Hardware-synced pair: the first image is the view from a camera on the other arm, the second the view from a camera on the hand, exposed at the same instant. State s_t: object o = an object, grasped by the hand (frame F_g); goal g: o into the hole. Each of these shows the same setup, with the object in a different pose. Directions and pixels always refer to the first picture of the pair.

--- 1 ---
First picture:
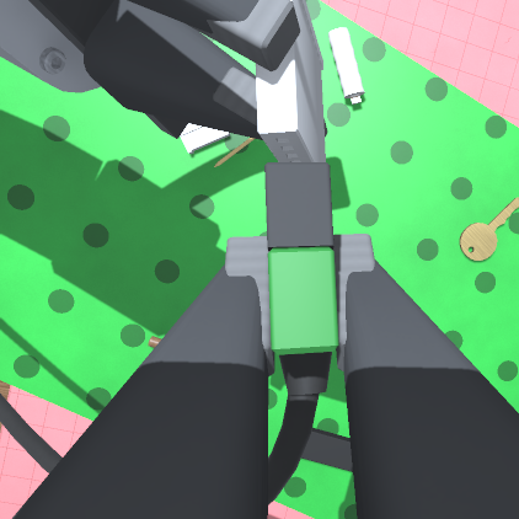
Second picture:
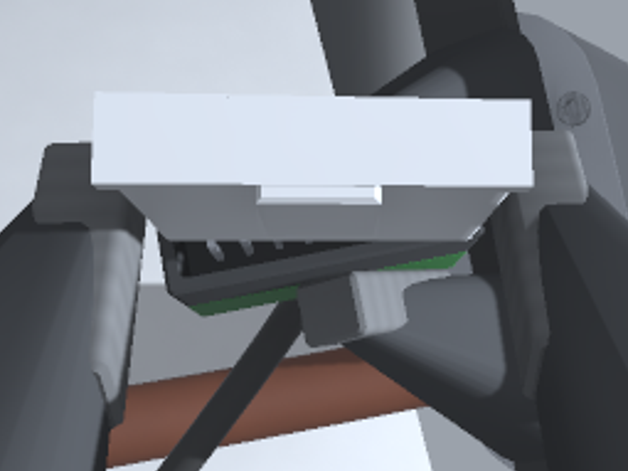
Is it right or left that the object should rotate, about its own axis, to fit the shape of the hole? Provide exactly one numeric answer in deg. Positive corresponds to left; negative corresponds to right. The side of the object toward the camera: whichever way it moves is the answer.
-11

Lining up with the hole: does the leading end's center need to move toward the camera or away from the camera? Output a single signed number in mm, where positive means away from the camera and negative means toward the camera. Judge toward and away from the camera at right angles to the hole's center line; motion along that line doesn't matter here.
0.0

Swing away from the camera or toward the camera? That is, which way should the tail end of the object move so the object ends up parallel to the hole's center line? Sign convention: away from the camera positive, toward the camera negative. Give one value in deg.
0

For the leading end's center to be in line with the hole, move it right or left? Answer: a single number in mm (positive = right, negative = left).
-0.1

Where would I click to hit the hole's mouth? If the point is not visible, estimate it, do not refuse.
[298, 194]

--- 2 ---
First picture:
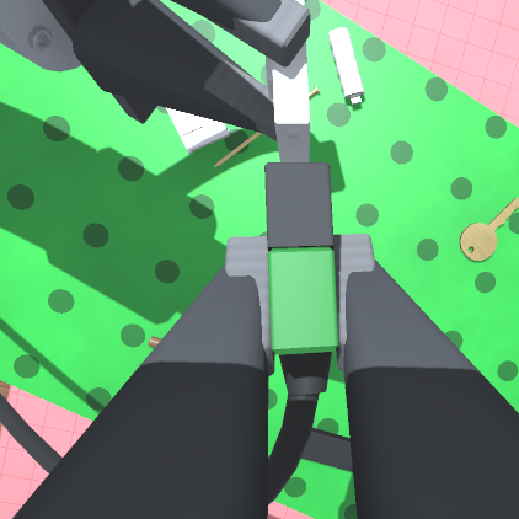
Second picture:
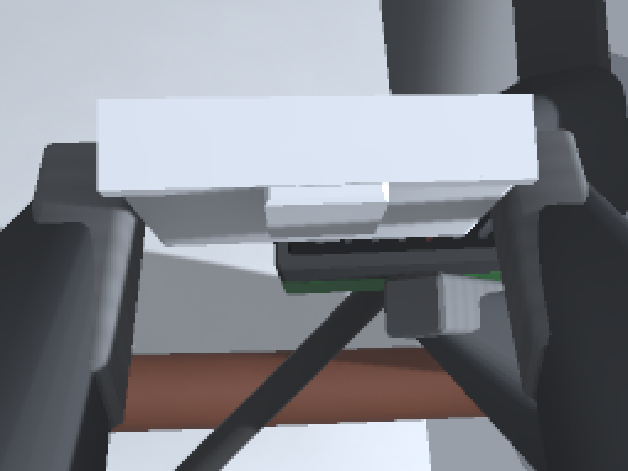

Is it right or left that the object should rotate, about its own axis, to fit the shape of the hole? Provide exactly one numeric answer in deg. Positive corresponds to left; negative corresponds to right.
0

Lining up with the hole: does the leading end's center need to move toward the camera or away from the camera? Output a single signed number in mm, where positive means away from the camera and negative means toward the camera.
-10.5

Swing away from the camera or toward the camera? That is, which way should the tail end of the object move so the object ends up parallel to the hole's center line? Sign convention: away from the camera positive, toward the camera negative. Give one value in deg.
2

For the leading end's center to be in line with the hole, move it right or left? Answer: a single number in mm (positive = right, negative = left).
0.5

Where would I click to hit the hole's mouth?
[298, 194]
